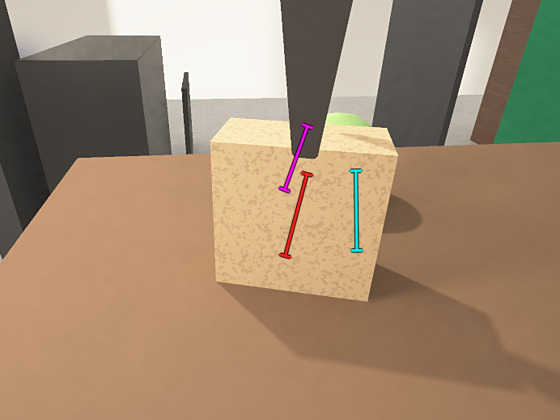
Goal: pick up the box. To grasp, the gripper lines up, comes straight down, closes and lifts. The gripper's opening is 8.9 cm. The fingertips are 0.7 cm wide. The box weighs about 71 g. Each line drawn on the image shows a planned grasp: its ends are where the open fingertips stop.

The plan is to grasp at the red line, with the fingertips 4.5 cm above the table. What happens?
It's held firmly, and lifts cleanly.
